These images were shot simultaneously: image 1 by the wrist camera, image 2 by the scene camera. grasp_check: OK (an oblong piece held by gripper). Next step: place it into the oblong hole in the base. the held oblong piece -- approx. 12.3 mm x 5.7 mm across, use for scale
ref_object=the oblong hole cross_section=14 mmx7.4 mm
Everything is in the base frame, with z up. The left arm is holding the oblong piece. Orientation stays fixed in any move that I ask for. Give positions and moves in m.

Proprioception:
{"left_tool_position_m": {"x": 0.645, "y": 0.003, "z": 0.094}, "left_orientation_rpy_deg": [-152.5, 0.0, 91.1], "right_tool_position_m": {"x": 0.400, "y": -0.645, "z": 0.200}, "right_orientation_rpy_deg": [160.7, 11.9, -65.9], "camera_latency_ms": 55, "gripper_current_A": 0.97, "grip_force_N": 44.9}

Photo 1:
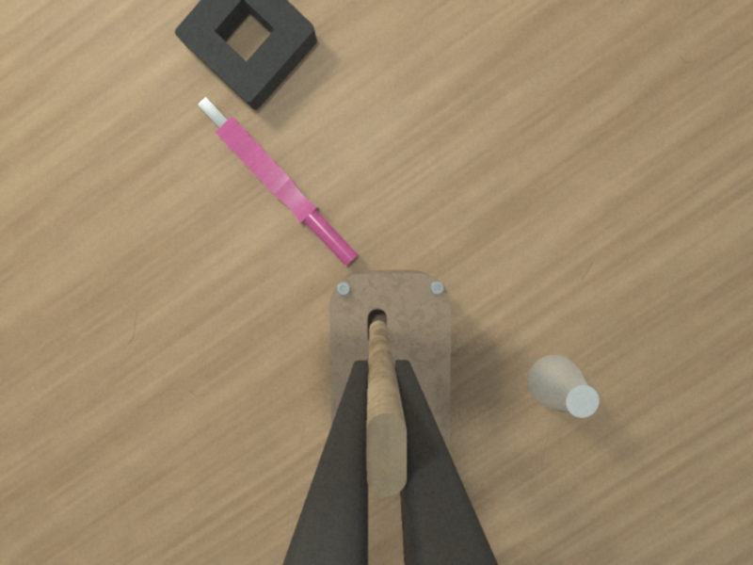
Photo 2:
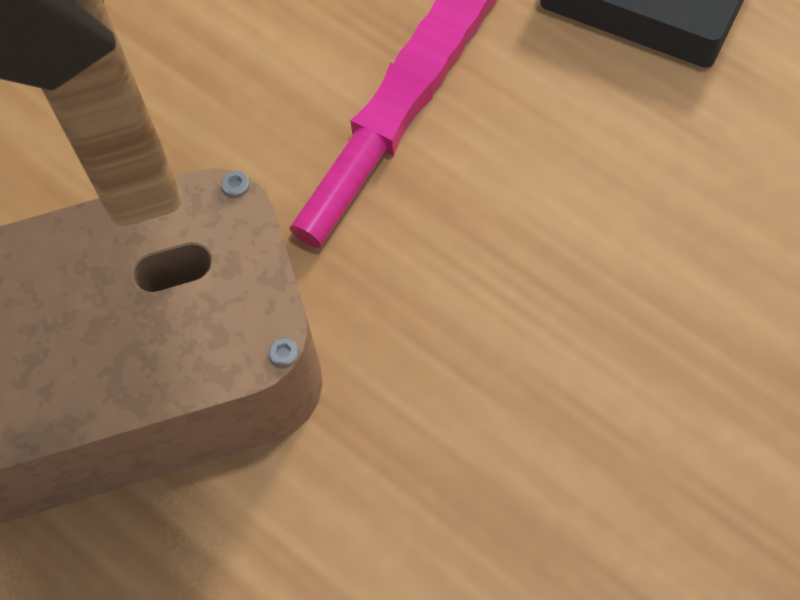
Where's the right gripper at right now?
{"x": 0.400, "y": -0.645, "z": 0.200}
